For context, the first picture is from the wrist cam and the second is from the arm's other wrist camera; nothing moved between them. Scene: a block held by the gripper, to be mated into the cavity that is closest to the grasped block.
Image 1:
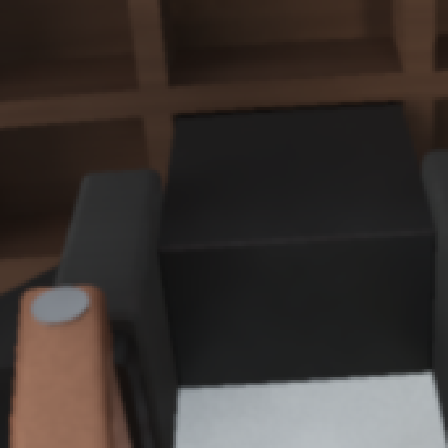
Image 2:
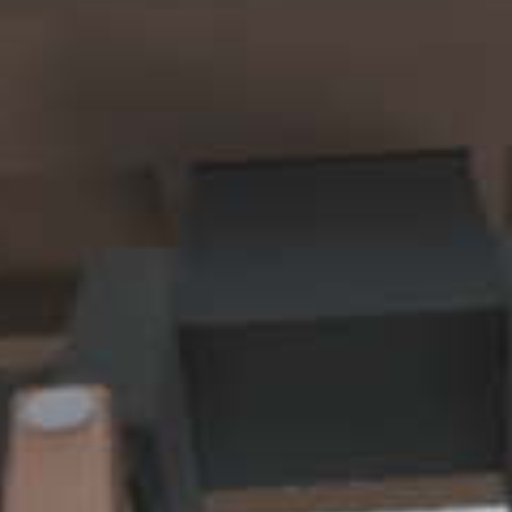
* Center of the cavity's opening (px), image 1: (292,175)
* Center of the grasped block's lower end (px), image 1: (292,176)
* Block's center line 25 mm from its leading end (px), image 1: (300,305)
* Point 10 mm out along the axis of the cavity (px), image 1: (295,221)
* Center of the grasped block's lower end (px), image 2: (337,241)
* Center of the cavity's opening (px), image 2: (337,240)
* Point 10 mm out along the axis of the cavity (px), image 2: (341,293)
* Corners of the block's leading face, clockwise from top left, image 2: (196,168), (468,152), (467,307), (217,323)
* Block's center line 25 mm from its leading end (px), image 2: (347,391)
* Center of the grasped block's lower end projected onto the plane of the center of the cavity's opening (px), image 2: (337,240)
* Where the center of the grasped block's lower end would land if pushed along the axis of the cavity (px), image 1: (292,175)
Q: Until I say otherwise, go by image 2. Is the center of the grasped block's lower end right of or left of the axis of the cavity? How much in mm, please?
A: 0 mm
